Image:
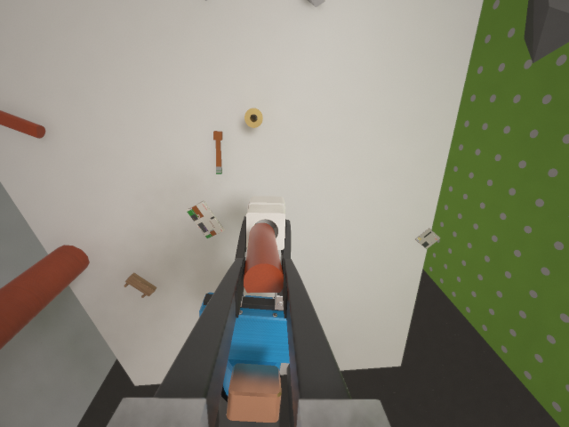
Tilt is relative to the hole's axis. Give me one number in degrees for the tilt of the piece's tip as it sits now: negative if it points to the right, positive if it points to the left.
+2.9°

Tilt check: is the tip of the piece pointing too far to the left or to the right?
left

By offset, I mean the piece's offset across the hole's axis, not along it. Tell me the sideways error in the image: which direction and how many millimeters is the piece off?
Left, 2.3 mm

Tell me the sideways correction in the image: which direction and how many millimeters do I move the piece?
Right, 2.3 mm

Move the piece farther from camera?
No

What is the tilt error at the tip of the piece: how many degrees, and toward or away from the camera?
2.3° away from the camera
